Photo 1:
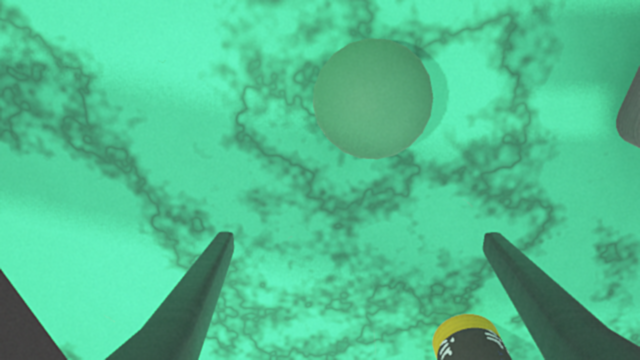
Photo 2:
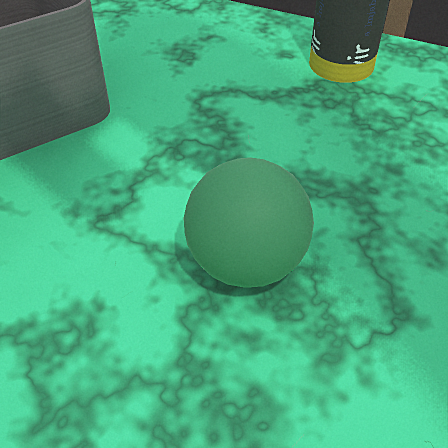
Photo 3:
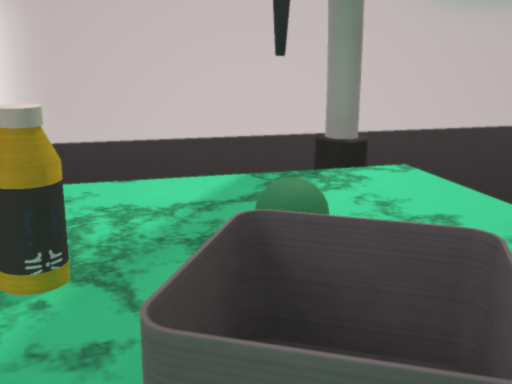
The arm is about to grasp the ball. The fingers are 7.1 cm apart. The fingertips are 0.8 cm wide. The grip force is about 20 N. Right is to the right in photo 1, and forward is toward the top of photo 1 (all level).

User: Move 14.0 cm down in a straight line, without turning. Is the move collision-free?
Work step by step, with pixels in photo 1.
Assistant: Path of the gripper's tip: [358, 241] to [341, 118]
Height above the table: 16.3 cm to 2.3 cm
After 10.9 cm, a finger hits the ball at [414, 130].
Answer: No
